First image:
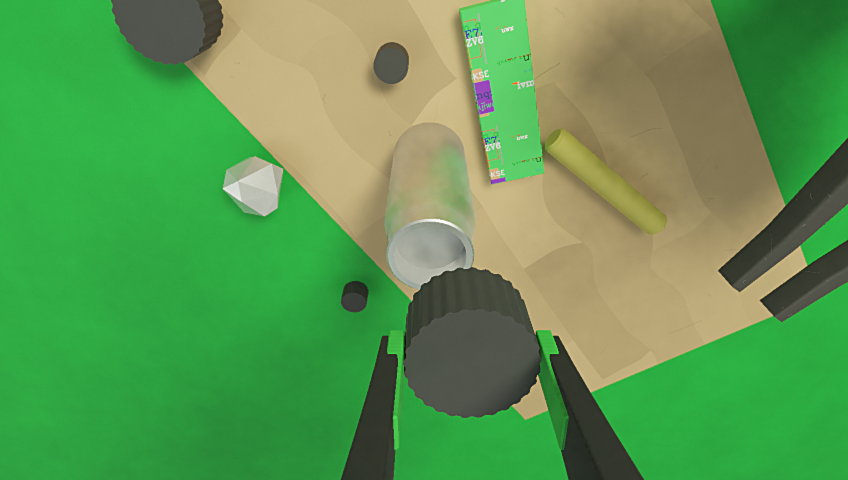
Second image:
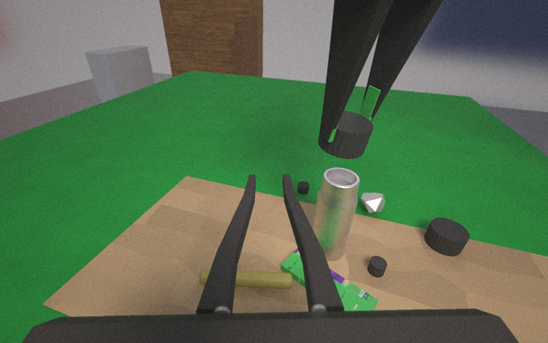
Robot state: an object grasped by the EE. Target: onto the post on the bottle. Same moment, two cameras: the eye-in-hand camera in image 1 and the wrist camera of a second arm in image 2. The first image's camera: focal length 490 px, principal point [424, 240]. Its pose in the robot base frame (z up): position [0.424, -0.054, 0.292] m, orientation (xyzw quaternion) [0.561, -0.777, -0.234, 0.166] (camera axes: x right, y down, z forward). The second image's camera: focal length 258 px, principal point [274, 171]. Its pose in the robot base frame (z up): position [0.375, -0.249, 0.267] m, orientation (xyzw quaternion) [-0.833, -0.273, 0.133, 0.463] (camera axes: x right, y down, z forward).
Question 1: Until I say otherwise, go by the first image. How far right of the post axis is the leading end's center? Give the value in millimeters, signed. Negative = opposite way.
13.0
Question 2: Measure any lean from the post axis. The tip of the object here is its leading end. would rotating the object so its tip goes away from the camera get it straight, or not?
no
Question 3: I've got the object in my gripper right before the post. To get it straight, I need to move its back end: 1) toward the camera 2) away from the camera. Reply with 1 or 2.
2
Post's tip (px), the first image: [430, 257]
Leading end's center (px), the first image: [466, 319]
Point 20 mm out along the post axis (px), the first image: [430, 286]
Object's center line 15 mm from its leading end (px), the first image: [469, 345]
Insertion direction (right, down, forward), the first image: [0.00, -0.55, 0.84]
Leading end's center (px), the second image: [340, 145]
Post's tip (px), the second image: [341, 176]
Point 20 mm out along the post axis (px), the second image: [344, 160]
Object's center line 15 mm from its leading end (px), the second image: [345, 131]
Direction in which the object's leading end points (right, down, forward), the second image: [-0.11, 0.78, 0.62]
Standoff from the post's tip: 41.1 mm
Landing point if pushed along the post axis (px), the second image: [334, 181]
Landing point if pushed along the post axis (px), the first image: [459, 255]
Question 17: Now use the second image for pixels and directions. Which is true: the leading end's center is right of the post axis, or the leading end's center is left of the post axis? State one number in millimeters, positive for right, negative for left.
-6.6
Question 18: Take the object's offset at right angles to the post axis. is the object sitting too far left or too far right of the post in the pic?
too far left
